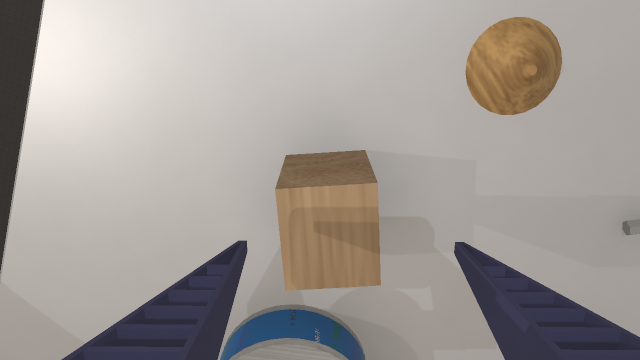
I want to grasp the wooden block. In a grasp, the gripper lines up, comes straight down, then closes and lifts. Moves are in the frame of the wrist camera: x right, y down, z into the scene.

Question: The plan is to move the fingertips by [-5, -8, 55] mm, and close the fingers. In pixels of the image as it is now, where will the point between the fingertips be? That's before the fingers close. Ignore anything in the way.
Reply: [332, 211]

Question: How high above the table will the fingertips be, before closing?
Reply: 25 mm

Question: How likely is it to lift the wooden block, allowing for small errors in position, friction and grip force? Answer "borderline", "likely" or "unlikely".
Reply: likely

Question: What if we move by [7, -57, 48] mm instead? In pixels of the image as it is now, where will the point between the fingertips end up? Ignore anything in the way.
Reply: [358, 104]

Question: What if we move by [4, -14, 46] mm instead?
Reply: [353, 199]
